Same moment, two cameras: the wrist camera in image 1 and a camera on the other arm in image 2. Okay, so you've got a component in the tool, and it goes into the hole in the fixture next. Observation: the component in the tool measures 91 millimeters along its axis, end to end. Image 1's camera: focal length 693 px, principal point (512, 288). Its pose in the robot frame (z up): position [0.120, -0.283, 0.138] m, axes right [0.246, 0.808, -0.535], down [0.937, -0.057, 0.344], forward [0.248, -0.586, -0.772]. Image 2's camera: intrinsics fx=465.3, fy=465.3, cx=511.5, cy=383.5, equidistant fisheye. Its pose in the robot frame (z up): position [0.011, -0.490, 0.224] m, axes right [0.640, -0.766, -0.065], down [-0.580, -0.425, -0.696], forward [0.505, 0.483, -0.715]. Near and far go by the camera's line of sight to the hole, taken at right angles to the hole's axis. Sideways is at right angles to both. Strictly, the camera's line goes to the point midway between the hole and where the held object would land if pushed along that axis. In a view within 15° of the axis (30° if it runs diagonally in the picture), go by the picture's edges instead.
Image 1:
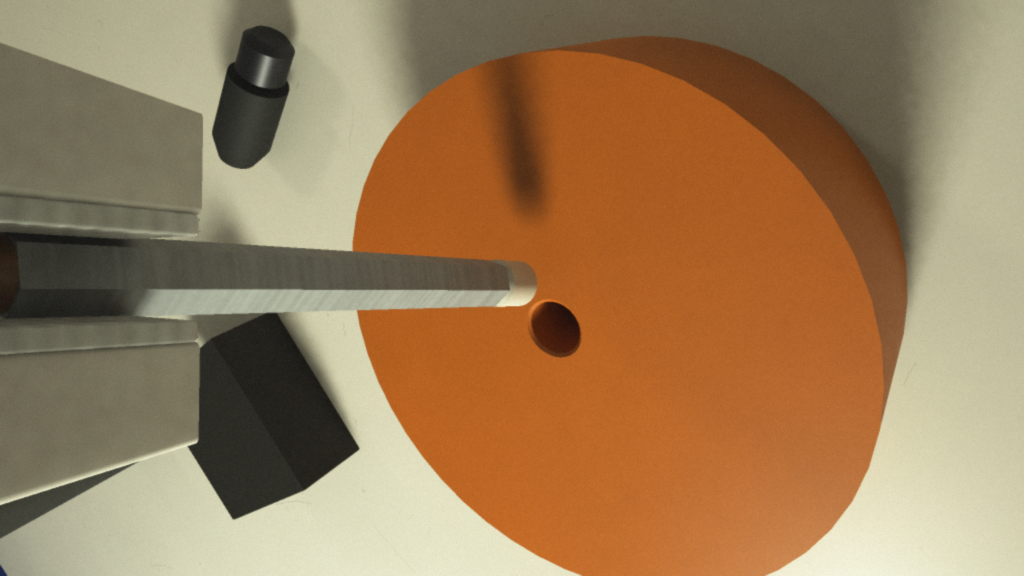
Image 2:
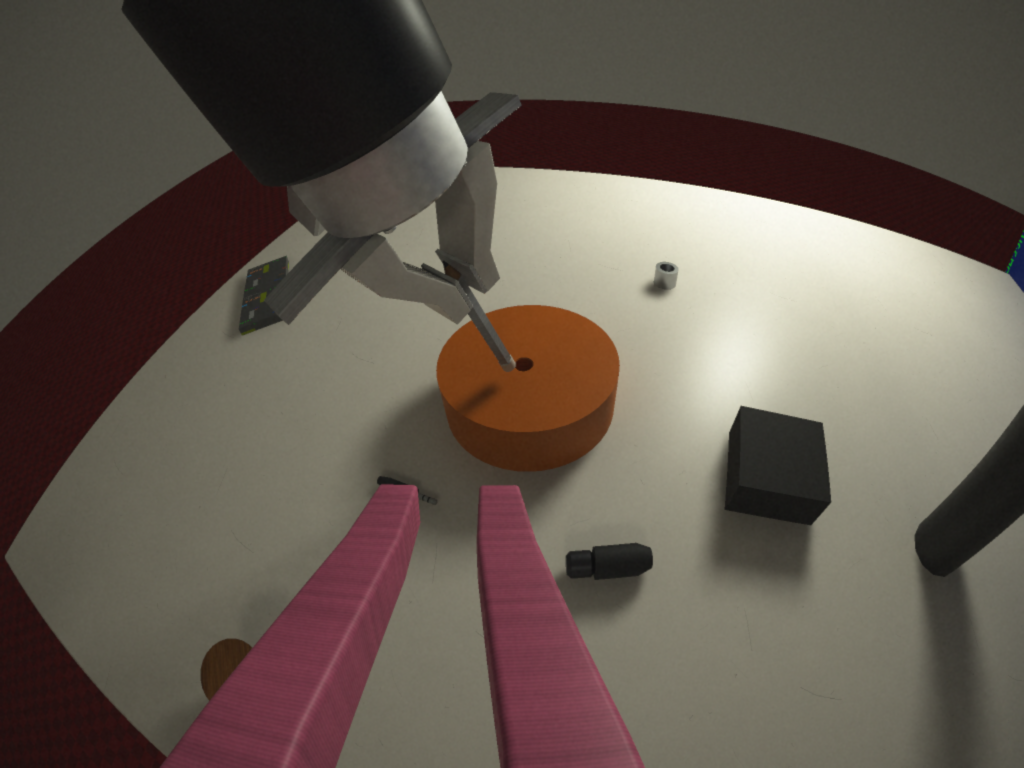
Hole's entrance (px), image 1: (553, 328)
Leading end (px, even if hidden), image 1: (521, 283)
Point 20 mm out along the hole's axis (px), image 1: (496, 374)
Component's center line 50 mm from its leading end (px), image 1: (294, 279)
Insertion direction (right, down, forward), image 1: [0.53, -0.34, 0.77]
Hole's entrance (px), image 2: (523, 364)
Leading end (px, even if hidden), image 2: (509, 366)
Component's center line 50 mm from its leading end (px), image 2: (478, 316)
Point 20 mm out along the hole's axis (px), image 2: (521, 338)
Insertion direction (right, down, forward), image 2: [0.07, 0.70, 0.72]
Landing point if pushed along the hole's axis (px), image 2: (510, 375)
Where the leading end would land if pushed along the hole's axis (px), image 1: (540, 270)

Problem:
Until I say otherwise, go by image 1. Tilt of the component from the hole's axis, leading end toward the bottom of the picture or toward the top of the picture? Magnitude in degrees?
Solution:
Down, 17°

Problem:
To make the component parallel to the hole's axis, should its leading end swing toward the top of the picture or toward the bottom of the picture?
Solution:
Up

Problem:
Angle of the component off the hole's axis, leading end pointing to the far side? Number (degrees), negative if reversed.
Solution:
11

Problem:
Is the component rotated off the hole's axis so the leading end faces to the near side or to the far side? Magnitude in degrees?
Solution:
Far side, 11°
